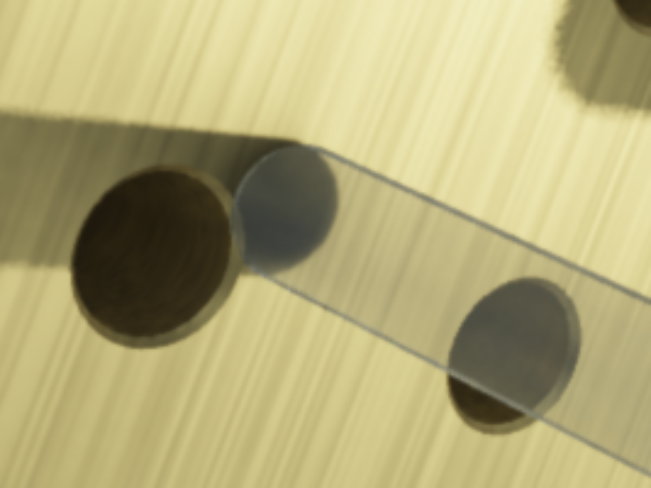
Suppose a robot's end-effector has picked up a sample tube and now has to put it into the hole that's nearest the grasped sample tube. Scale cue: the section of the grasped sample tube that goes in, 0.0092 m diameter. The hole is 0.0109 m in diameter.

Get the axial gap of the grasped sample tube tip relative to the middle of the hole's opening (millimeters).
0
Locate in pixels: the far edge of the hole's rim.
(224, 290)
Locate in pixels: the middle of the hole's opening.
(159, 257)
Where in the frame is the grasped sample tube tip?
(288, 209)
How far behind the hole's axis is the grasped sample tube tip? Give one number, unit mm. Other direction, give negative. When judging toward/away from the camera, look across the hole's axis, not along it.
7
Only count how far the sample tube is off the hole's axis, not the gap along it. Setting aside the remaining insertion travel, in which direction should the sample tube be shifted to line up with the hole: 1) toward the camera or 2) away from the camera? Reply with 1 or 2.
1
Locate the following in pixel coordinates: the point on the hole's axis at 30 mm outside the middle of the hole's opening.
(460, 423)
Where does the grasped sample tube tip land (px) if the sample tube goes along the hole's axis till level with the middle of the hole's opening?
(286, 208)
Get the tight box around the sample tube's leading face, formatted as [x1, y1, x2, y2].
[231, 147, 343, 271]
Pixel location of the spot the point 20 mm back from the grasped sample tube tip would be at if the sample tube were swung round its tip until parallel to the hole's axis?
(483, 309)
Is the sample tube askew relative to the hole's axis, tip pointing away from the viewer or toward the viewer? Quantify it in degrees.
1° away
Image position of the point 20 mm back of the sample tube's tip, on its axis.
(482, 304)
